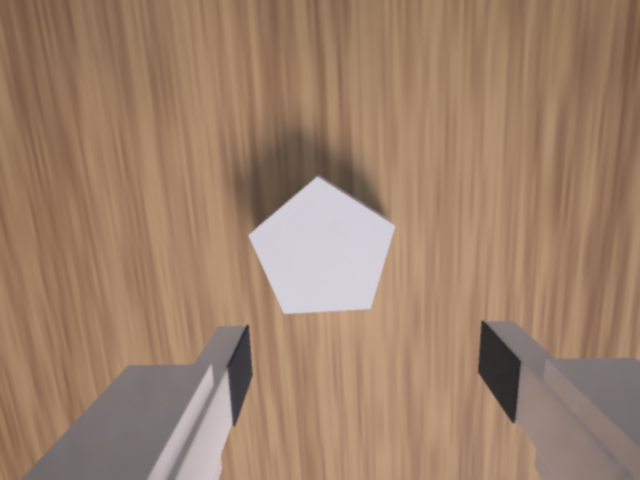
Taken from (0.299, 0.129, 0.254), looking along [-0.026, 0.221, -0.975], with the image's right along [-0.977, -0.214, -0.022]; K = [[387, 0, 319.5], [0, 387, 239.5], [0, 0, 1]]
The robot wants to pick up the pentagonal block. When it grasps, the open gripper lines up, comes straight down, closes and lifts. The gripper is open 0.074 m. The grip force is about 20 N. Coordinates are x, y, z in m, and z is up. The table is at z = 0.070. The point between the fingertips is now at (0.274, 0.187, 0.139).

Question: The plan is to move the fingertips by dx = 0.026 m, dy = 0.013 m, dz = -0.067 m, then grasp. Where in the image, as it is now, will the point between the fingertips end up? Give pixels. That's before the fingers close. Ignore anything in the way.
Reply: (294, 294)

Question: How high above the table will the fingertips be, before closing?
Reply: 0.001 m

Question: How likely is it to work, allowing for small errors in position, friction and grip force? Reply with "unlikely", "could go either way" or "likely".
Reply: unlikely
